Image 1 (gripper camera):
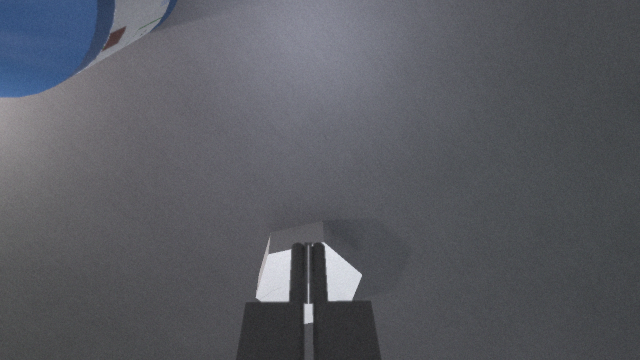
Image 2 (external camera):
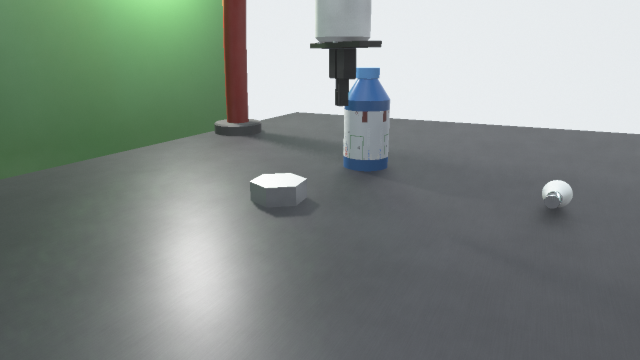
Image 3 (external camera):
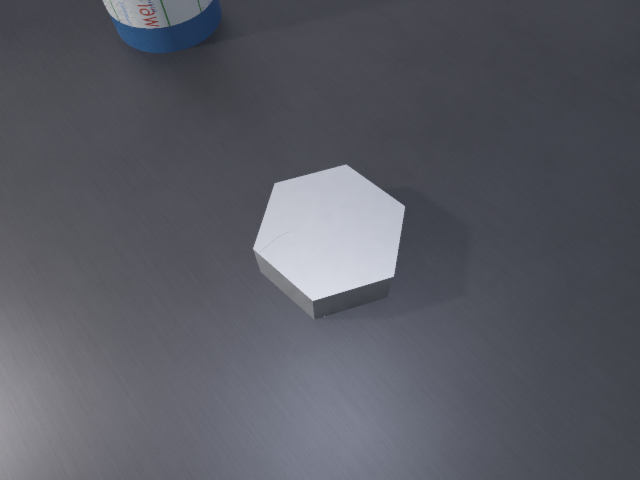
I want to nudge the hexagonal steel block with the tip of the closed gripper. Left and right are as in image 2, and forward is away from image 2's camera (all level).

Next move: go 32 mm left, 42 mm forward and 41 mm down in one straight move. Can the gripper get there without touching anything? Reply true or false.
true
